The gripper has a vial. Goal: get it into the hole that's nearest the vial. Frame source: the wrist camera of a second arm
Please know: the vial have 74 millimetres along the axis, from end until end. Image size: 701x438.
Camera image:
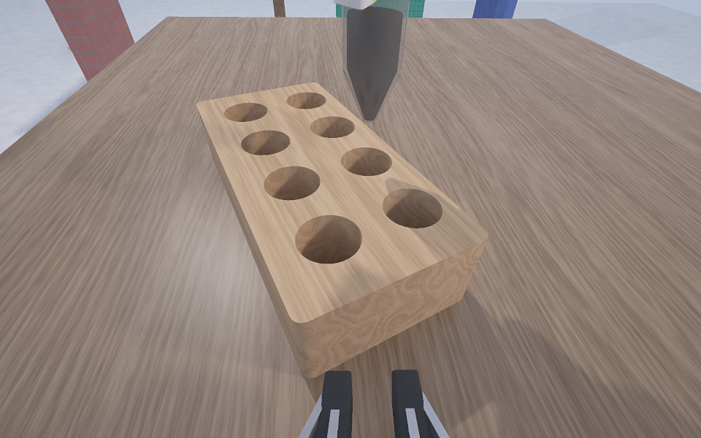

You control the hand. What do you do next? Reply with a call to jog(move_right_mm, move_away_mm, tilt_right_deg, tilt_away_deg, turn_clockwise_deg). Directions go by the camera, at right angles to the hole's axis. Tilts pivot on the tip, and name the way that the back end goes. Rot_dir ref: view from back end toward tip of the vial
jog(-0.2, 0.1, 0, 0, 0)
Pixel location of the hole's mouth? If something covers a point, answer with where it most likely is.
[366, 160]
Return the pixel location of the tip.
[369, 119]
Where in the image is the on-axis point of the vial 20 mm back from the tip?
[371, 73]
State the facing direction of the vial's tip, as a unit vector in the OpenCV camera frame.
[-0.03, 0.73, 0.68]
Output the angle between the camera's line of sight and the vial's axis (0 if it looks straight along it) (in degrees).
63.2
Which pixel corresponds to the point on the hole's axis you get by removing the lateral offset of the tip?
[368, 119]
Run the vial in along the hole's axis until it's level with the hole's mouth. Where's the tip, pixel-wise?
[367, 161]
